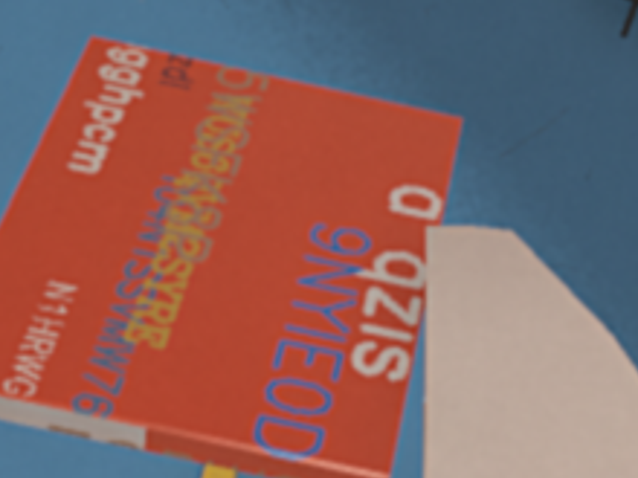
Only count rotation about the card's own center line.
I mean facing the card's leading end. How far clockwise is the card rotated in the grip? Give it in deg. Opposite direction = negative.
-9.0
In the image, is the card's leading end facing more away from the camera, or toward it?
Away
